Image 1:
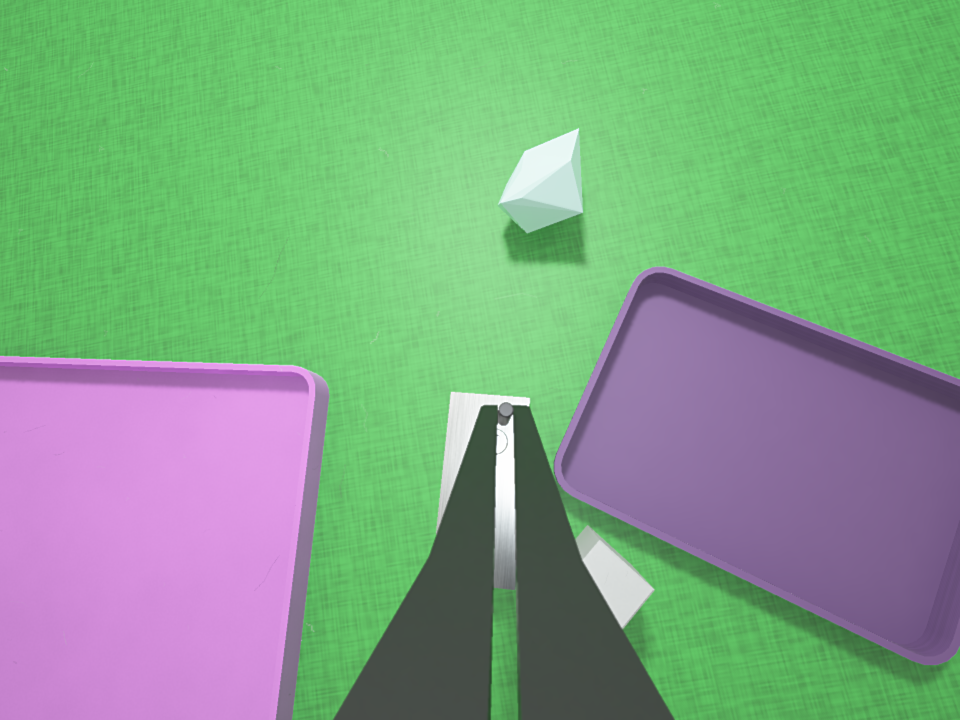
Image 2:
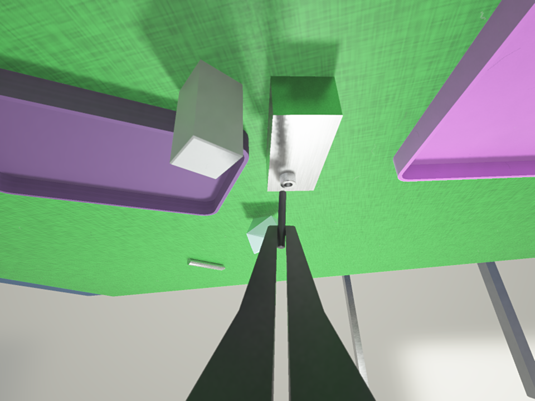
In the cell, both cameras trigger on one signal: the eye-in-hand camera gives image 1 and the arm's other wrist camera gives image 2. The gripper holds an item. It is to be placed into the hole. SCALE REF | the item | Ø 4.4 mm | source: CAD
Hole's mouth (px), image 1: (494, 441)
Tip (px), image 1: (503, 419)
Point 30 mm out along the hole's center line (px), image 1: (485, 436)
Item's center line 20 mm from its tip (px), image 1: (504, 414)
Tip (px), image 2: (282, 191)
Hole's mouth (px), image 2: (288, 184)
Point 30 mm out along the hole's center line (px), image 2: (292, 235)
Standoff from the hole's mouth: 0.3 mm
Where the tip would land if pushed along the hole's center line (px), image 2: (282, 191)
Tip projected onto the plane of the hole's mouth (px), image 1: (503, 420)
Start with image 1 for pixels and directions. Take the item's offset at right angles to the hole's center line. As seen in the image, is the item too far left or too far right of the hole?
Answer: Too far right
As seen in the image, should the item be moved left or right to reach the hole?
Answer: Left
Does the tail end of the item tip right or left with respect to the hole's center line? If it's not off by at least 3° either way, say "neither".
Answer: Right
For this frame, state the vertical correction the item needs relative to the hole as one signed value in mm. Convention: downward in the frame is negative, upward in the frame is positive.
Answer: -7.4 mm
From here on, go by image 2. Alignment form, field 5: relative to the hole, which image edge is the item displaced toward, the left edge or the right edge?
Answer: Left edge
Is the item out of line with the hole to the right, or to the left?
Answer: left
